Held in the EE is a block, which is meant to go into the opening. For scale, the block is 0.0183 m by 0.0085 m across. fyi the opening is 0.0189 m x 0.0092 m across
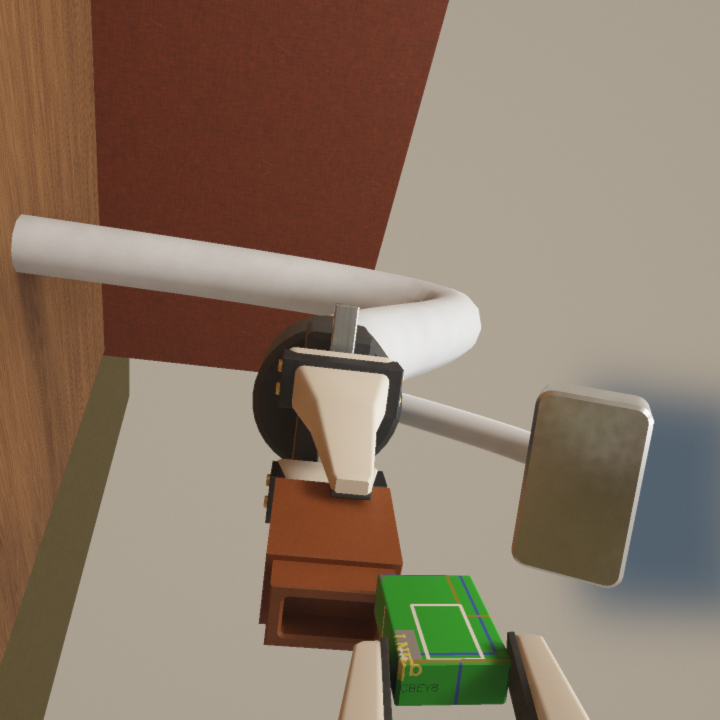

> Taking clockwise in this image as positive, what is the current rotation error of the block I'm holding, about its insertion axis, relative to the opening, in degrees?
-3°
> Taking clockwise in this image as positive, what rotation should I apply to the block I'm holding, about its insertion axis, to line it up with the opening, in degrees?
+3°
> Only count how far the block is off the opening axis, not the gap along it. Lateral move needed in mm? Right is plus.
-18.3 mm
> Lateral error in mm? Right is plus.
18.3 mm
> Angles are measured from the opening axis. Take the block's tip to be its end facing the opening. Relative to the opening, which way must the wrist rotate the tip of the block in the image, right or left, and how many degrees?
Right, 4 degrees
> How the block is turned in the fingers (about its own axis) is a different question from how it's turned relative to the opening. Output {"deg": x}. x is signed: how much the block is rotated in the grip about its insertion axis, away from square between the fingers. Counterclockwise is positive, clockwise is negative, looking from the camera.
{"deg": -8}
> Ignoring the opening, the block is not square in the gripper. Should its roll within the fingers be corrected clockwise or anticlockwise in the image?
Anticlockwise
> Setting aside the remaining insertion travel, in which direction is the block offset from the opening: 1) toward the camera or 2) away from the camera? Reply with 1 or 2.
1
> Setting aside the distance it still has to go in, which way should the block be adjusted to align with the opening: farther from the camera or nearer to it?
Farther
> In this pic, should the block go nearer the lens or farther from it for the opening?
Farther
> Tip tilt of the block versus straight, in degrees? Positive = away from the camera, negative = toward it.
+6°
